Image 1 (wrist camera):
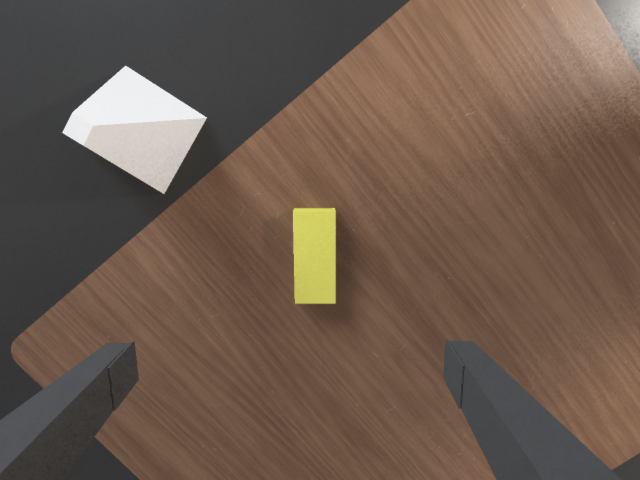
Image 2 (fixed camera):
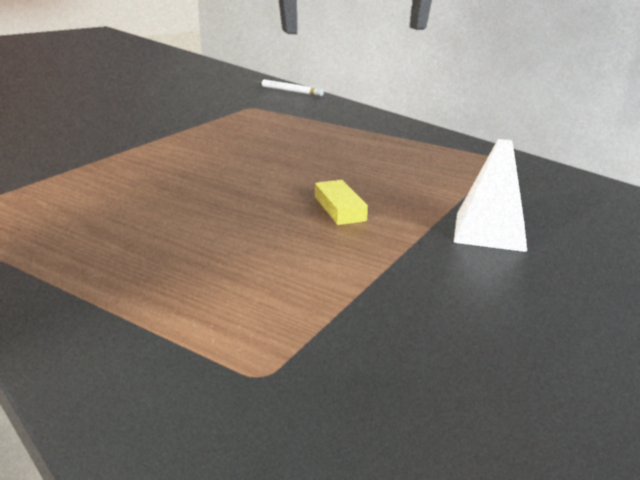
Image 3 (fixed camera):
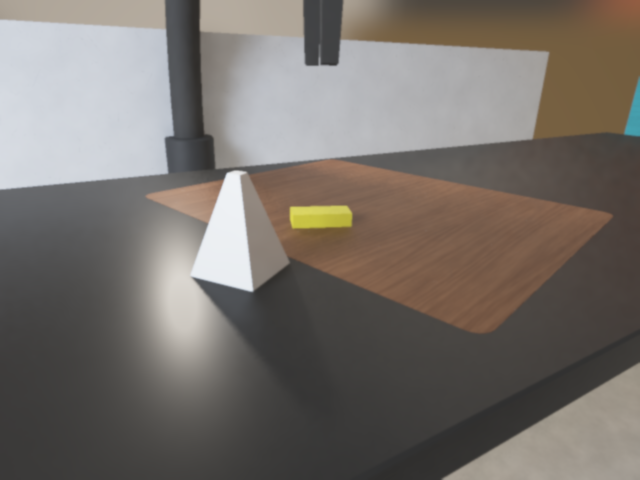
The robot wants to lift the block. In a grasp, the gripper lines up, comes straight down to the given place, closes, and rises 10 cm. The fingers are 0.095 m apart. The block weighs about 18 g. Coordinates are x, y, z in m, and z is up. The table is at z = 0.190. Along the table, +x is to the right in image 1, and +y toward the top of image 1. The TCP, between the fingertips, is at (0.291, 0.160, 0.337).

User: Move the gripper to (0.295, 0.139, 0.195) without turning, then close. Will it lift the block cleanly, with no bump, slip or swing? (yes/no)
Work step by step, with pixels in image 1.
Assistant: Open fingertips: (238, 280) and (387, 279)
Their height above the table: 0.005 m
Way in: clear.
The fingers overlap it by 0.008 m from their tips.
Width at the pads: 0.025 m
Once gripped, the pads press on it head-on.
Weight: about 18 g
Center of mass: (314, 255), 0.016 m horizontally from the middle of where it's gripped
The pads can hold that.
Answer: yes
